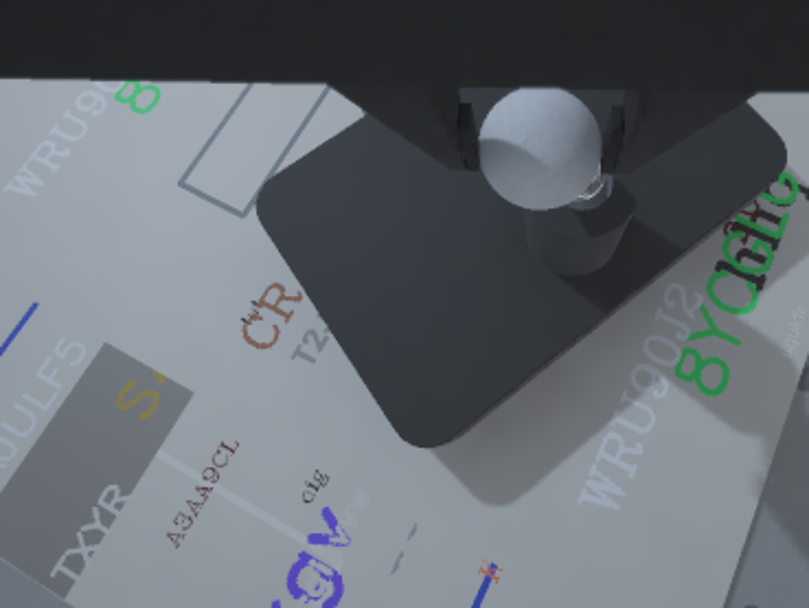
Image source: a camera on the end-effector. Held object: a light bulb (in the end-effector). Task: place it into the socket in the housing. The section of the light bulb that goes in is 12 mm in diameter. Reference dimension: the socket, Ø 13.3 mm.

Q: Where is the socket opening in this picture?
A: (582, 180)
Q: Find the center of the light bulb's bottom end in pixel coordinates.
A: (580, 173)
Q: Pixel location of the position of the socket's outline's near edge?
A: (576, 209)
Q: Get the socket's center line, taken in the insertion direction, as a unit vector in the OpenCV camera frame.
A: [0.01, 0.35, 0.94]
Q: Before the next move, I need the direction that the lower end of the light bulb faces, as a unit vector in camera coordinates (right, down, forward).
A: [0.35, 0.17, 0.92]
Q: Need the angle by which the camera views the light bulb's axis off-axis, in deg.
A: 19
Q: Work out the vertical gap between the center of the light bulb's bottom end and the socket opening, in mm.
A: 4.7
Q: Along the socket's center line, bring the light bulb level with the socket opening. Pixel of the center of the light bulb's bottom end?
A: (578, 181)
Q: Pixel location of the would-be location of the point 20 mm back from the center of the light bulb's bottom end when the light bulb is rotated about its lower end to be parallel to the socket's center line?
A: (587, 134)
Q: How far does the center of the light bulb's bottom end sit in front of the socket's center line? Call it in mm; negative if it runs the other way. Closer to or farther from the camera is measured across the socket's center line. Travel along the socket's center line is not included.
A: 0.3
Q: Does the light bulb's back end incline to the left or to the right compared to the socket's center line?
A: left
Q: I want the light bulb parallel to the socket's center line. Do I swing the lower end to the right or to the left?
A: left
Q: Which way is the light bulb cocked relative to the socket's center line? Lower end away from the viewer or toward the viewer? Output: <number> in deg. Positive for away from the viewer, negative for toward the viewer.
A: 14
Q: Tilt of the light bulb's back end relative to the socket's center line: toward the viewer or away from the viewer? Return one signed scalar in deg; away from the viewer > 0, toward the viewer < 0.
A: -14
